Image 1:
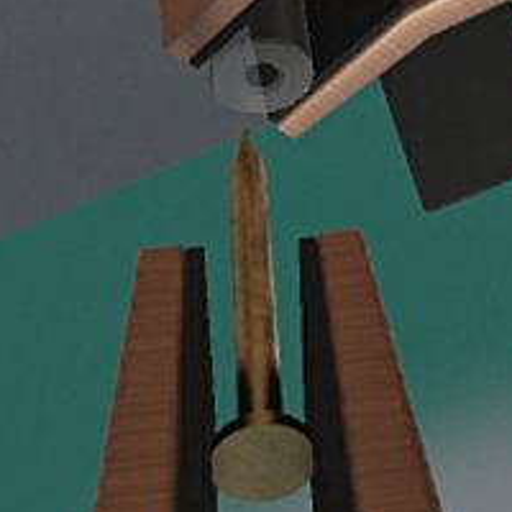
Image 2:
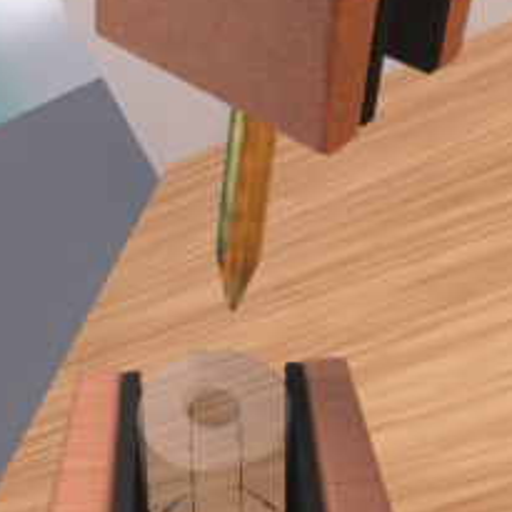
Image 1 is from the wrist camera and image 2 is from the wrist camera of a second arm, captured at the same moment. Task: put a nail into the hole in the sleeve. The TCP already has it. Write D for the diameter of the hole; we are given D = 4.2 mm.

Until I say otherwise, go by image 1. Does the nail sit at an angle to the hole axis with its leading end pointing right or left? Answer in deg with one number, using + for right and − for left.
0

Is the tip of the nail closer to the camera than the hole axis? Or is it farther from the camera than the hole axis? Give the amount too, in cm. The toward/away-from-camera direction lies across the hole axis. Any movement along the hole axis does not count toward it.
Closer, 0.03 cm

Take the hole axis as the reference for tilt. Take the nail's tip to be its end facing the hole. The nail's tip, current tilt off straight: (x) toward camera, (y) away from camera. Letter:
y

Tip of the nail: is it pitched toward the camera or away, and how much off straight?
Away, 9°

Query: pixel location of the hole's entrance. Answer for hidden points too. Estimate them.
x=261, y=79

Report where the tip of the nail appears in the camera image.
x=245, y=130

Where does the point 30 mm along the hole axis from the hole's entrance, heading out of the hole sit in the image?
x=283, y=348

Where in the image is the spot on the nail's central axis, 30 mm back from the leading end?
x=259, y=402

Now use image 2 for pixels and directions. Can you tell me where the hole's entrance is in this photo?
x=214, y=401

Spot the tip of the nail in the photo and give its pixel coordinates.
x=231, y=310

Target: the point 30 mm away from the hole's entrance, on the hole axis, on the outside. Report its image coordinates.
x=202, y=54

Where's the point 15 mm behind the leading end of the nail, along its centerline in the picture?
x=250, y=151

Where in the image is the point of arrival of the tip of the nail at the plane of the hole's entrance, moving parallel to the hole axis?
x=234, y=385

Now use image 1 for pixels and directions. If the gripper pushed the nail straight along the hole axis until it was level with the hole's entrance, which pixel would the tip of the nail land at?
x=242, y=79
